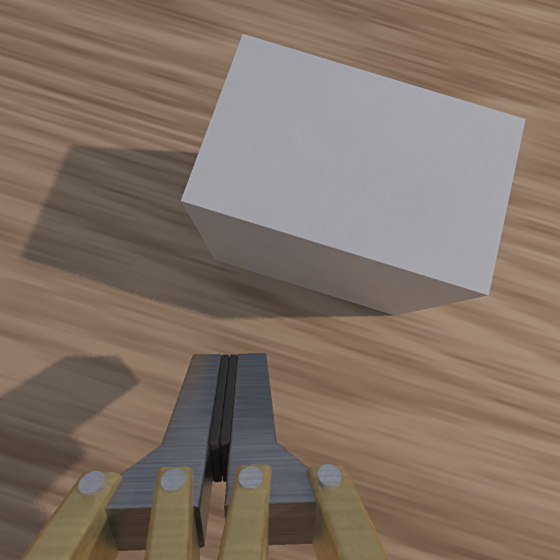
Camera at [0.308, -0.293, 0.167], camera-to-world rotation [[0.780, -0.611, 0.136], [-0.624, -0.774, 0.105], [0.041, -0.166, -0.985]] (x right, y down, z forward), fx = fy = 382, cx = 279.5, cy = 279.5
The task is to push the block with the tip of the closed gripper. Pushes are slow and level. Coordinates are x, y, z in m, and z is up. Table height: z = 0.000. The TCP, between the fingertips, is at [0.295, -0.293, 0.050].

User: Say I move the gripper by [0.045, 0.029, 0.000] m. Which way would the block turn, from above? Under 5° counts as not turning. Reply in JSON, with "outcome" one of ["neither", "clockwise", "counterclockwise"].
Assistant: {"outcome": "clockwise"}
